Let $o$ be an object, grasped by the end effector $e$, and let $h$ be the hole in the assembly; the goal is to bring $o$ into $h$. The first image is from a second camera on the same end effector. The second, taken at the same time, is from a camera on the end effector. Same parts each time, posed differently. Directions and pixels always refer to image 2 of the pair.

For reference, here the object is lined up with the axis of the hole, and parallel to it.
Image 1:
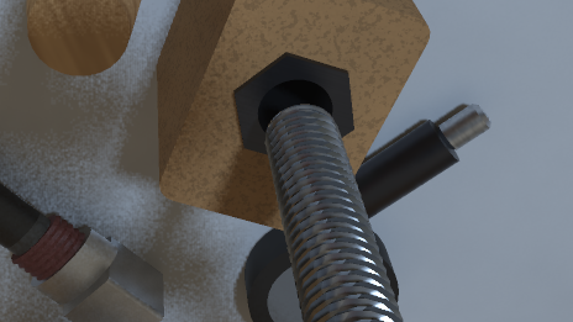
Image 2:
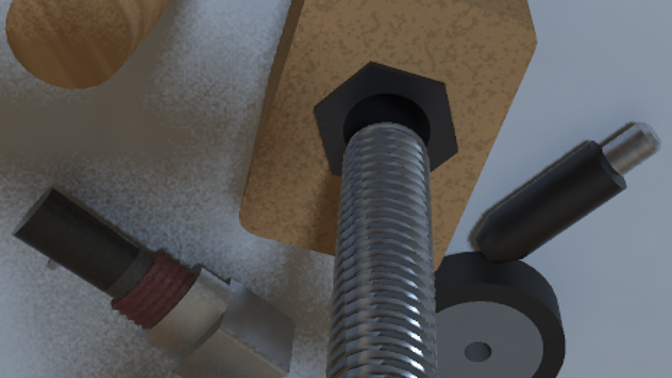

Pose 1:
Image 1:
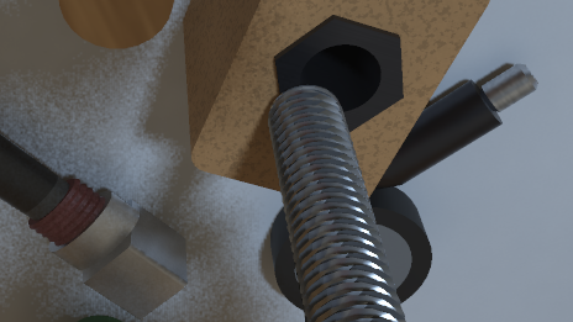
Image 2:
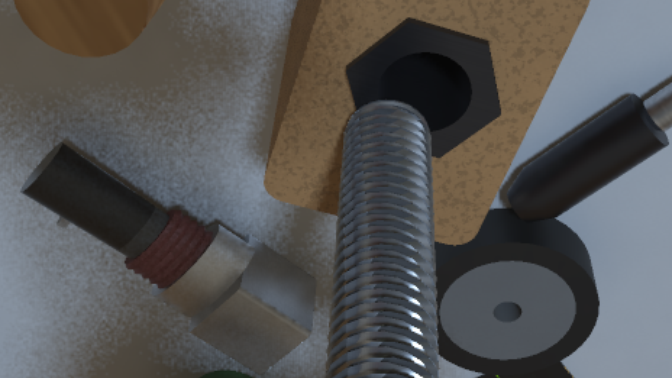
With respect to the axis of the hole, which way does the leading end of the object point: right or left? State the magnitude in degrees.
0 degrees

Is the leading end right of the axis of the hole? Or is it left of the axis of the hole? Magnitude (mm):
6.7 mm left
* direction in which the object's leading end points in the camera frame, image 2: [0.01, -0.58, 0.82]

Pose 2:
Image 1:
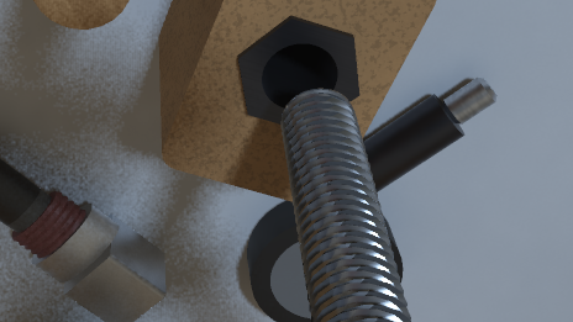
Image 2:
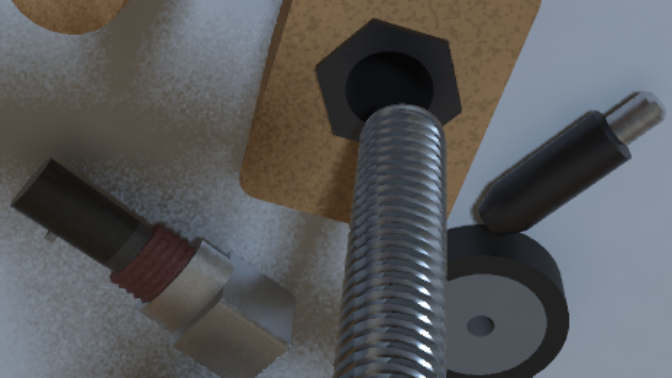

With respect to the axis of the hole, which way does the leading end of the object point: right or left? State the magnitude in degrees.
2 degrees right

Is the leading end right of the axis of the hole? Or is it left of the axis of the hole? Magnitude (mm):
2.6 mm right
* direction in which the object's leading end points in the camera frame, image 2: [0.05, -0.57, 0.82]

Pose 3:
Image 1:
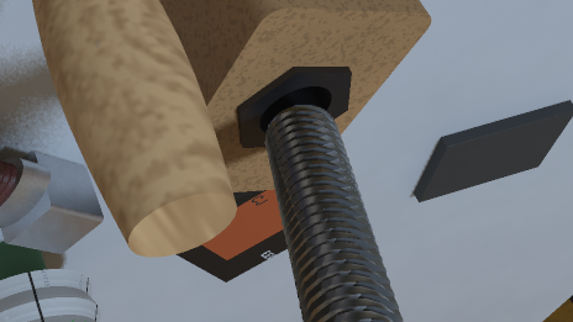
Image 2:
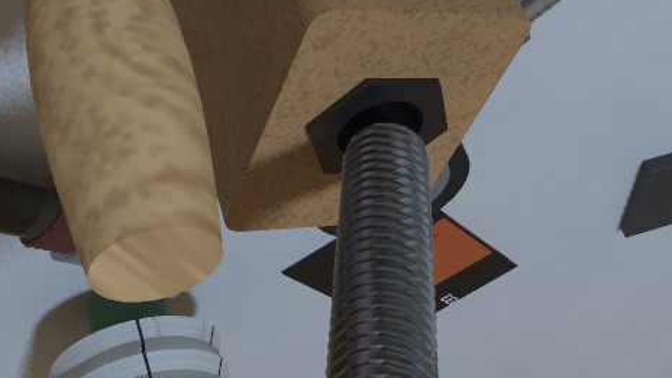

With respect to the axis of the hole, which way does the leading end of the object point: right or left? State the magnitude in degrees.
12 degrees right

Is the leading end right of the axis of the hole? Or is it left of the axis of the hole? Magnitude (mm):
0.8 mm left
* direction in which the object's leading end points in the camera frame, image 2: [0.01, -0.52, 0.85]

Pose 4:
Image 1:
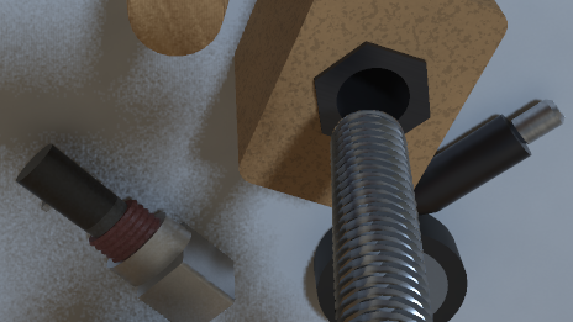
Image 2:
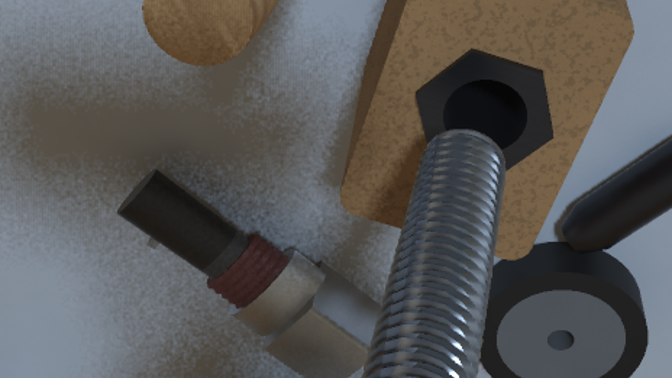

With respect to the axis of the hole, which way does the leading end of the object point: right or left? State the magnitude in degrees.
6 degrees right

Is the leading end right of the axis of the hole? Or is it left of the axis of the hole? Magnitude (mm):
4.0 mm left
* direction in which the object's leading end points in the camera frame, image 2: [0.17, -0.51, 0.85]
